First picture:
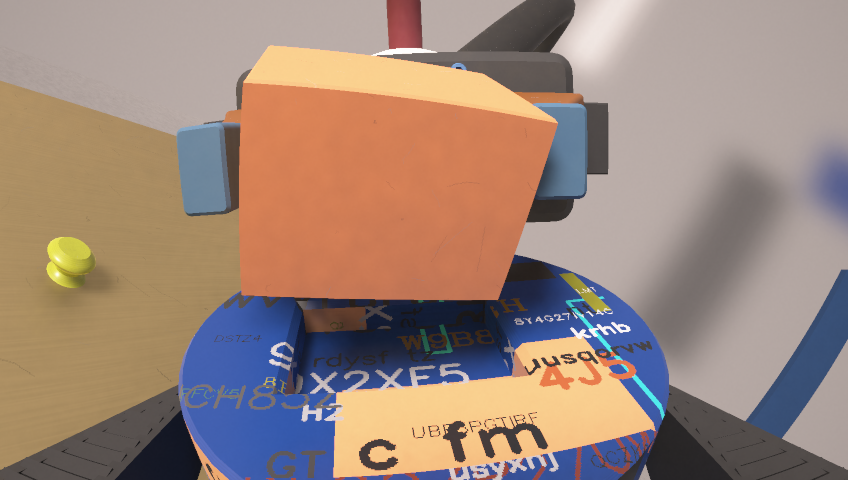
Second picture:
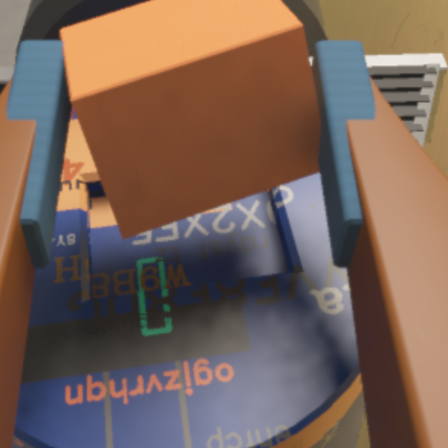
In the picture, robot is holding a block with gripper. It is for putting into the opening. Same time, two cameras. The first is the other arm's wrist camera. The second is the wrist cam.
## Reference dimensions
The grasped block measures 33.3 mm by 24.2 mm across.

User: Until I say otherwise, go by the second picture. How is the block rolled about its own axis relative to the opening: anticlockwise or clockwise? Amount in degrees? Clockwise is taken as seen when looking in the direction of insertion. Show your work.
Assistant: Across its leading end, its midline runs from [113, 194] to [303, 130]
Matched to the opening, that would run from [112, 187] to [306, 136]
So it's rolled about 7° anticlockwise
So: anticlockwise, 7°
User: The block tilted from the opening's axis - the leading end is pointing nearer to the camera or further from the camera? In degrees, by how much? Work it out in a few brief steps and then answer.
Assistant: If it were straight, the block would be seen about 42° from end-on
It's seen about 54° from end-on
Its tail end leans 54 - 42 = 12° further from the camera, so its leading end points nearer to the camera
So: nearer, 12°
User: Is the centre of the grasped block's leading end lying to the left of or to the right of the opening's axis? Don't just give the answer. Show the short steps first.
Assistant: Leading end at [209, 161], opening at [183, 219]
Gap along the axis ≈ 14.9 mm
Pushed straight in, it lands at [211, 218]
Its miss has a component of 27.5 px to the right
Scale that way ≈ 5.6 px/mm
Offset = 27.5 / 5.6 = 4.9 mm
So: right
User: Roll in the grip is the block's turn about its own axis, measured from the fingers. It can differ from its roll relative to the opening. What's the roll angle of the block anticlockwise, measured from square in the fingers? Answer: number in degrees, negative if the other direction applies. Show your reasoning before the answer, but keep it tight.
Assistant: Across its leading end, its midline runs from [113, 194] to [303, 130]
Square in the fingers, that would run from [112, 180] to [308, 142]
So it's rolled about 13° anticlockwise
So: 13
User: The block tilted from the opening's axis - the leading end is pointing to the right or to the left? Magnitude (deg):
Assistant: right, 11°
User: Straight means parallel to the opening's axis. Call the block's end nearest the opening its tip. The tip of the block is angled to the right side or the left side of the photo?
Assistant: It is angled to the right side.
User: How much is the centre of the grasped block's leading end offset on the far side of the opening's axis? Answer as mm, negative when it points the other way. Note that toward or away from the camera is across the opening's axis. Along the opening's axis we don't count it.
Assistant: 0.0
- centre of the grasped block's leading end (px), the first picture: [364, 247]
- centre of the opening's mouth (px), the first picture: [400, 334]
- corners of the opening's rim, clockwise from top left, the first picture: [302, 303], [485, 293], [530, 370], [282, 388]
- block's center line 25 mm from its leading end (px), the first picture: [393, 77]
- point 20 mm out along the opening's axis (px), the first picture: [397, 213]
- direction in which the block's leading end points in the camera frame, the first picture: [-0.20, 0.84, 0.50]
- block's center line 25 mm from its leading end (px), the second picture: [172, 30]
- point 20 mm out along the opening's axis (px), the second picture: [178, 142]
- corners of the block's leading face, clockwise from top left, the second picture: [104, 154], [280, 96], [330, 170], [123, 241]
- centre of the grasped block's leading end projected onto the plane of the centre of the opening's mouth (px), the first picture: [370, 335]
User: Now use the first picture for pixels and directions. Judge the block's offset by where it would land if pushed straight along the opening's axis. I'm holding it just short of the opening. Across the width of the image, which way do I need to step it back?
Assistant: To the right.
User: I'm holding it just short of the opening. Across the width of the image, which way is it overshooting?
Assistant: To the left.
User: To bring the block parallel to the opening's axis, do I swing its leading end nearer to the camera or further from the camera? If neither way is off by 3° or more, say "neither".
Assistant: nearer
